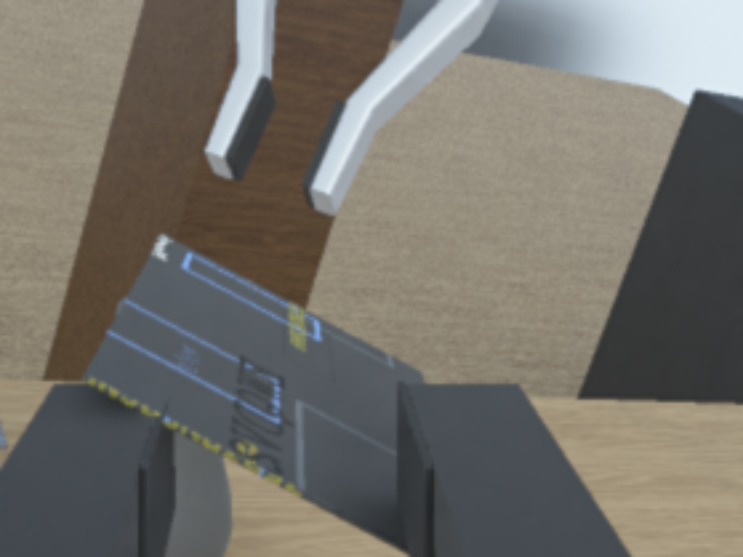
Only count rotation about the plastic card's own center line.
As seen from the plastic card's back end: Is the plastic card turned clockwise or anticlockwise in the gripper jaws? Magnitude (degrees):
28 degrees clockwise
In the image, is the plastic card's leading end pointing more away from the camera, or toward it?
away
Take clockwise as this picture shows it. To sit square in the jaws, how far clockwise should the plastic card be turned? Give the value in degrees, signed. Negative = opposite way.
-28
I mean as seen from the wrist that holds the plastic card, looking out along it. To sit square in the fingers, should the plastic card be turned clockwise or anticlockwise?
anticlockwise
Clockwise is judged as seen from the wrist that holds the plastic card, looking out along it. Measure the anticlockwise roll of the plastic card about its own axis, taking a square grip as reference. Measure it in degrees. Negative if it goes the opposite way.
-28
